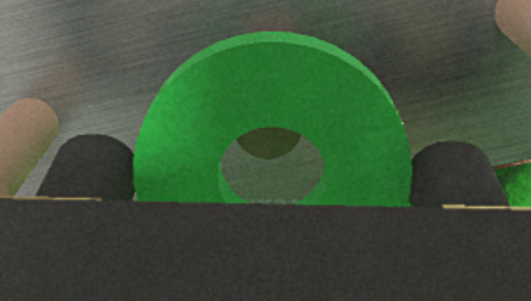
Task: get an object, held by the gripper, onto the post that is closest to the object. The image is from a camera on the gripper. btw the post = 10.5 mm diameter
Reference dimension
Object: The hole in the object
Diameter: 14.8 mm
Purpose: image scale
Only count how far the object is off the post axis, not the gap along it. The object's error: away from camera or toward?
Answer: Away from the camera.

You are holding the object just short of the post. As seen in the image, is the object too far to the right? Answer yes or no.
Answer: Yes
